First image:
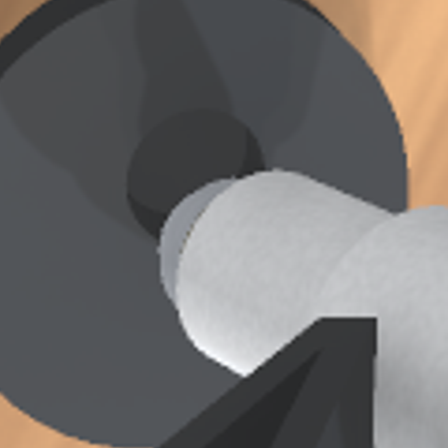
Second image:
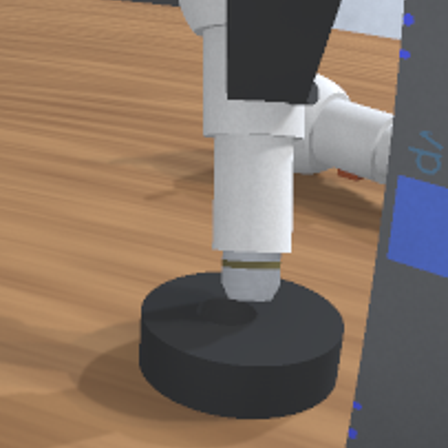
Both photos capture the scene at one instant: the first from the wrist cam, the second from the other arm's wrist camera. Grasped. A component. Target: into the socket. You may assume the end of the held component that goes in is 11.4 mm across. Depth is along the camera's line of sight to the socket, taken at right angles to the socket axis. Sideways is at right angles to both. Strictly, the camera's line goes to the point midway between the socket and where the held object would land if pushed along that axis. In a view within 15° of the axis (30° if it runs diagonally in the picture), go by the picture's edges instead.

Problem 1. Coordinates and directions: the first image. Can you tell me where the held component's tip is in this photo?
(204, 238)
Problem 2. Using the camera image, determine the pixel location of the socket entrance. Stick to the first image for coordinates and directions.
(196, 177)
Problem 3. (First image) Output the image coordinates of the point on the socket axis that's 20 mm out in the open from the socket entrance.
(233, 252)
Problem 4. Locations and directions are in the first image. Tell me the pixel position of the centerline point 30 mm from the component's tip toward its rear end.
(407, 338)
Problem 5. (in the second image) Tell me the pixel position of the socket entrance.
(226, 311)
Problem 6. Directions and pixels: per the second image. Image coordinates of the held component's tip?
(250, 298)
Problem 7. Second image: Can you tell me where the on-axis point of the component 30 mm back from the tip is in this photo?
(253, 142)
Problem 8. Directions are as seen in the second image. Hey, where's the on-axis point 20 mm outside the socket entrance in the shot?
(234, 215)
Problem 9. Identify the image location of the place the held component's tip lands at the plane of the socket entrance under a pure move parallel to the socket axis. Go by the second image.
(249, 311)
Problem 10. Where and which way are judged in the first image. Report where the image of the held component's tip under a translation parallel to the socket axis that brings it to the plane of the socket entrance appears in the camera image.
(199, 228)
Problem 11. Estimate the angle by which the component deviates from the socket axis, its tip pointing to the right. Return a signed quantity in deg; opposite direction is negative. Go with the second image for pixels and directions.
3.1
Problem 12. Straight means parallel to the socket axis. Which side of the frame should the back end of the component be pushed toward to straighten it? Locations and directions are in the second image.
Right
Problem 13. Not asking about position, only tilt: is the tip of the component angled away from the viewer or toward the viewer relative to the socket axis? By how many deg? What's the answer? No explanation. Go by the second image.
Toward, 20.7 degrees
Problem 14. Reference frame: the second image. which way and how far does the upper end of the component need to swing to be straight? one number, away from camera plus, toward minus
-20.7°
